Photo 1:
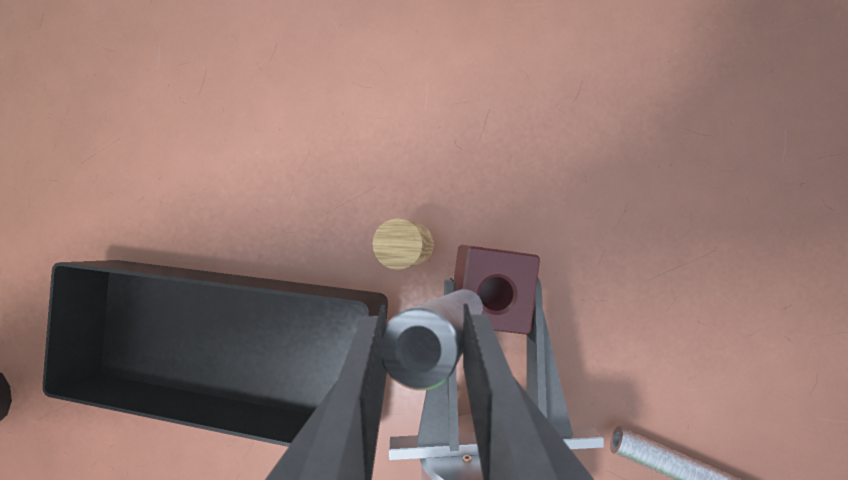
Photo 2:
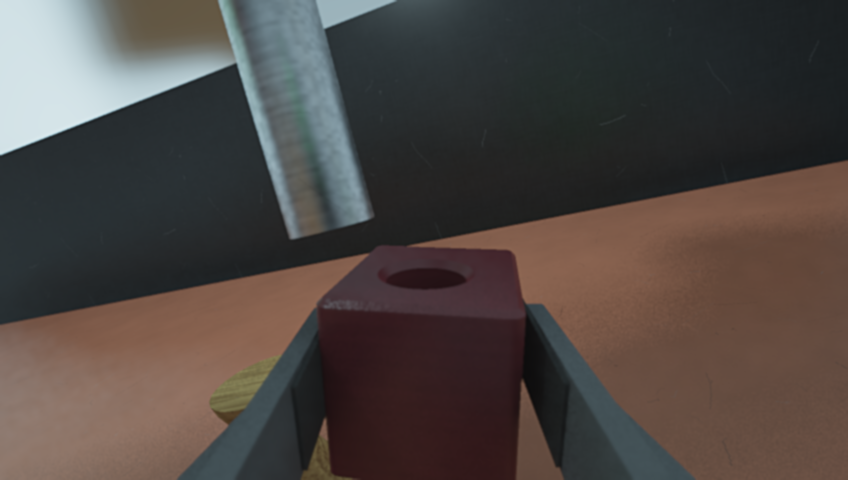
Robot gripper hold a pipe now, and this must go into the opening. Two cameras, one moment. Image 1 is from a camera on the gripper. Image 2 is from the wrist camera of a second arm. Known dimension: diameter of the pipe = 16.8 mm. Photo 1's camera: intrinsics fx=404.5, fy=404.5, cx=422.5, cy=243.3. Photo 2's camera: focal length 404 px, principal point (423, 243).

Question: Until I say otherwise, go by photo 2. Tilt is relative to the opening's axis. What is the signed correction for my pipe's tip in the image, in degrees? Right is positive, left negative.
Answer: -13°

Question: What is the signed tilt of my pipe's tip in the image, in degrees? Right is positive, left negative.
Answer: 13°

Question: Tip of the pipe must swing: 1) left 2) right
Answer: 1

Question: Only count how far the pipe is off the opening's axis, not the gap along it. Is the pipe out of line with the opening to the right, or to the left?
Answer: left

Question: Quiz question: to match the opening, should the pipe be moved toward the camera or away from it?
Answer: Away from it

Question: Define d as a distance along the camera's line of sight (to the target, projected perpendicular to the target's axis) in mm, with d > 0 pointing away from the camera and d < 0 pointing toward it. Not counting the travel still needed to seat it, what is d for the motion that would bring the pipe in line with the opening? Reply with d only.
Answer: 1.5

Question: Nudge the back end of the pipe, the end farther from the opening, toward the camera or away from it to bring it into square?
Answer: Toward the camera

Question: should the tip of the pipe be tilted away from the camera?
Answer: yes

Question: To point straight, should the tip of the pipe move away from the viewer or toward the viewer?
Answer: away
